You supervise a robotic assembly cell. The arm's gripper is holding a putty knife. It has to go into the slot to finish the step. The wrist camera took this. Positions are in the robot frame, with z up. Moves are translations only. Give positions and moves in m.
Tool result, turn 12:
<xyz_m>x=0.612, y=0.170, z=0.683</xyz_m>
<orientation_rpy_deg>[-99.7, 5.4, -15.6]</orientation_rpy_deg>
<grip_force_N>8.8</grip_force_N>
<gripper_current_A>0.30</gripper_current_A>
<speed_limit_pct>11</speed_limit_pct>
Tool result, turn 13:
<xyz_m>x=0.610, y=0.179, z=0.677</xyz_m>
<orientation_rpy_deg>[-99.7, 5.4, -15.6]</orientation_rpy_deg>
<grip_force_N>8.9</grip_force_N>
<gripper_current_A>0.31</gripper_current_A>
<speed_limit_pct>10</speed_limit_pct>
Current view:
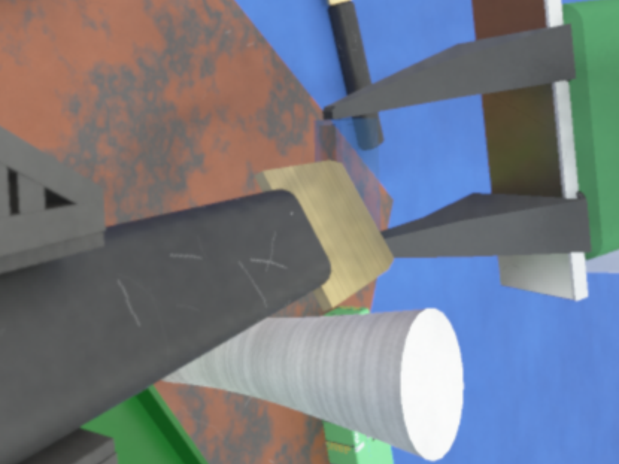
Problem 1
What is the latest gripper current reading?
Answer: 0.31 A

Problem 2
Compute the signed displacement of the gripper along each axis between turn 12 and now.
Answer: x=-0.002, y=0.009, z=-0.006

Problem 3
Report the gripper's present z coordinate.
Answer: 0.677

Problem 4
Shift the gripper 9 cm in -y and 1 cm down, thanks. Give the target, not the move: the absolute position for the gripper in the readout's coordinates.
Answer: x=0.610, y=0.089, z=0.667
